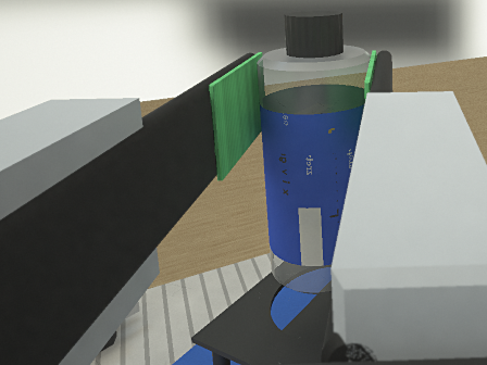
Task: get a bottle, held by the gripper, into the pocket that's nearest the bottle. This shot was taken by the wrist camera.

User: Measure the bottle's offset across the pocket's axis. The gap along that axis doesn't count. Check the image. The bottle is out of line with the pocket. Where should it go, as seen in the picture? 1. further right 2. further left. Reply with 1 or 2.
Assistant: 1
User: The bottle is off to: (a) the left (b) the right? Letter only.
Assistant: a
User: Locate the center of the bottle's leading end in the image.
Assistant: (325, 263)
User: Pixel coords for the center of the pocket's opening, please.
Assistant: (330, 297)
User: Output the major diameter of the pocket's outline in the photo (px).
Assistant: 120 px
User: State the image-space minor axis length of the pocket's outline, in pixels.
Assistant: 77 px
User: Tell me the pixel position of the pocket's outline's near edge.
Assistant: (332, 340)
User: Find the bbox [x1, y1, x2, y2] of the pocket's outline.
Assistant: [270, 262, 388, 341]
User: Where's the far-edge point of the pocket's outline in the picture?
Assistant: (328, 263)
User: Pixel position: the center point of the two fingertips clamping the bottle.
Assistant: (319, 87)
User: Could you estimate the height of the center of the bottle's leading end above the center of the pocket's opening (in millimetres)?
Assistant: 13 mm
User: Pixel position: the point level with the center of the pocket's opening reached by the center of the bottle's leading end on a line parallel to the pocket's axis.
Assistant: (327, 297)
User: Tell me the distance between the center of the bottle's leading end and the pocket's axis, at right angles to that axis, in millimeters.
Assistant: 1 mm
